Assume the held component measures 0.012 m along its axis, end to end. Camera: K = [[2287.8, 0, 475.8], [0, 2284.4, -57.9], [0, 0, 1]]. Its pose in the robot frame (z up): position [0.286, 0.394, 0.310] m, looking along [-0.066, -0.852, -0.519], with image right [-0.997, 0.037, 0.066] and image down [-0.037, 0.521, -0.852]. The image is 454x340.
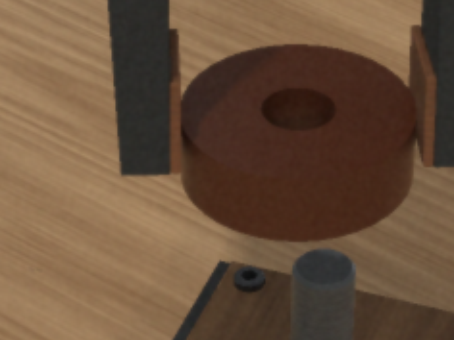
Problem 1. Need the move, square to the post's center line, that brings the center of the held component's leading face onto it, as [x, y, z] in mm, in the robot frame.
[-5.0, 0.1, 0.0]
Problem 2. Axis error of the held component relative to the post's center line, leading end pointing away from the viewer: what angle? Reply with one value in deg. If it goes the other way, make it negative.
-1
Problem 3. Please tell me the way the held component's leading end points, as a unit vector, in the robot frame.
[-0.01, 0.01, -1.00]
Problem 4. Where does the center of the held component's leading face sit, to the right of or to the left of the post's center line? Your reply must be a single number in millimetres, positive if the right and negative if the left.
-5
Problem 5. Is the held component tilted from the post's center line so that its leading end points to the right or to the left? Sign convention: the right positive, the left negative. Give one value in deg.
1
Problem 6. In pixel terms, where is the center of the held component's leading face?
(297,170)
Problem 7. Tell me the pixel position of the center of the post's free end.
(324,266)
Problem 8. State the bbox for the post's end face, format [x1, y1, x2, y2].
[296, 248, 352, 284]
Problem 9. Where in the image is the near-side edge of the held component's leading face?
(294,243)
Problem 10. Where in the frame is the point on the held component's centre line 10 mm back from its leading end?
(298,120)
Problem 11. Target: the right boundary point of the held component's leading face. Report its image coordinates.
(413,173)
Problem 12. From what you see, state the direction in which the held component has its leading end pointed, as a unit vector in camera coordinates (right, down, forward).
[-0.06, 0.86, 0.51]
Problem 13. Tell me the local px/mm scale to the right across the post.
6.0
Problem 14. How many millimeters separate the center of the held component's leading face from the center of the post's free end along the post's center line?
20 mm
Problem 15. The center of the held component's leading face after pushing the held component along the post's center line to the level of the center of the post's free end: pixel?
(294,265)
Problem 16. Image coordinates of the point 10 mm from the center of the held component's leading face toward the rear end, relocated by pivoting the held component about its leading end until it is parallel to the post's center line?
(298,120)
